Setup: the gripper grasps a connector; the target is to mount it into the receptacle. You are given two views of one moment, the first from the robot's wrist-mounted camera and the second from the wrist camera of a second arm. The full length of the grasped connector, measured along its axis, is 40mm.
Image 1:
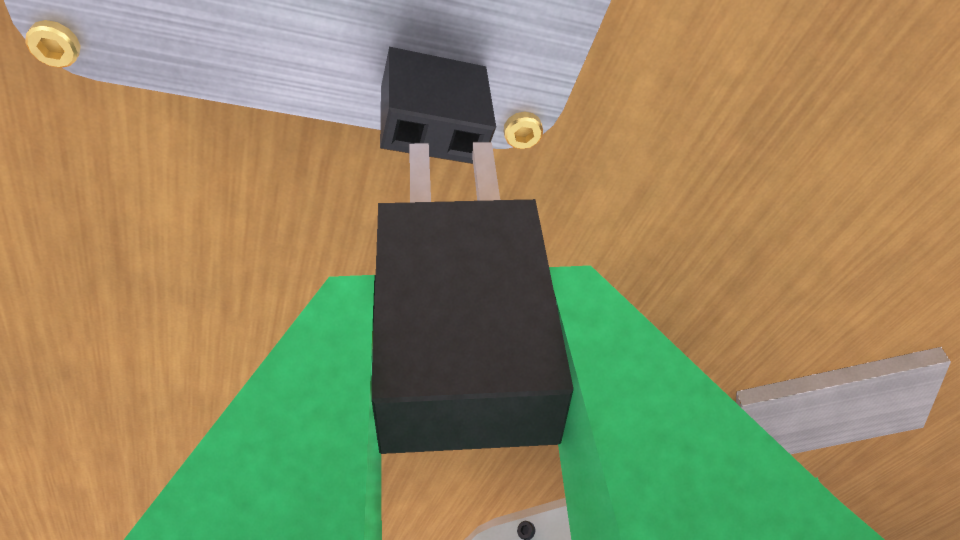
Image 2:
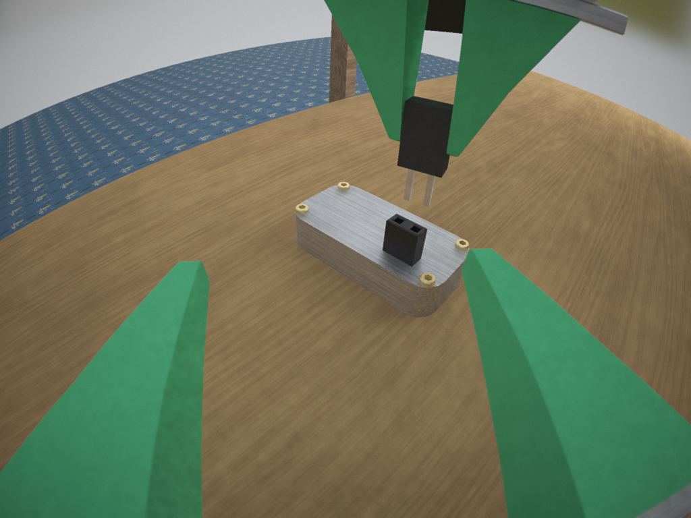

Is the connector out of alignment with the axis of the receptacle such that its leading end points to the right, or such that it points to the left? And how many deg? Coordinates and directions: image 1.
0°
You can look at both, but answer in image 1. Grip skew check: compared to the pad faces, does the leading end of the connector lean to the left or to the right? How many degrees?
Right, 1°
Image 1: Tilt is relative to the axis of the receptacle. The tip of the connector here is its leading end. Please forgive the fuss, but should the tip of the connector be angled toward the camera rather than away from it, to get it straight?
Yes
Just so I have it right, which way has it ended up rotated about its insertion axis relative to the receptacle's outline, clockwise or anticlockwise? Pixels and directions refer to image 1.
Anticlockwise
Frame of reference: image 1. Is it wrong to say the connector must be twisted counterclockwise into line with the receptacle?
Yes
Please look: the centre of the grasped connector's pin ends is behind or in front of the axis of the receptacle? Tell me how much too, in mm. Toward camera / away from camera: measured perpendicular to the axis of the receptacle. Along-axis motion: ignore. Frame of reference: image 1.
In front, 4.5 mm
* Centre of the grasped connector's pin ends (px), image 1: (450, 150)
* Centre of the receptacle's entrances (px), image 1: (438, 139)
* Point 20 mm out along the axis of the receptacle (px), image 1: (445, 242)
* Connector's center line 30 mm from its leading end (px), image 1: (465, 336)
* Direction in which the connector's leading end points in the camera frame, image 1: [-0.08, -0.72, 0.69]
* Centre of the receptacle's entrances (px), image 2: (406, 224)
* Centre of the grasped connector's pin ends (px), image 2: (416, 201)
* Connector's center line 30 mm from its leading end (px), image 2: (428, 129)
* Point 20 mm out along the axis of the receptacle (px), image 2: (414, 179)
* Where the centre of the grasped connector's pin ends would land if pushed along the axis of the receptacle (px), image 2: (413, 219)
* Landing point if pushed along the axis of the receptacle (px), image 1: (447, 111)
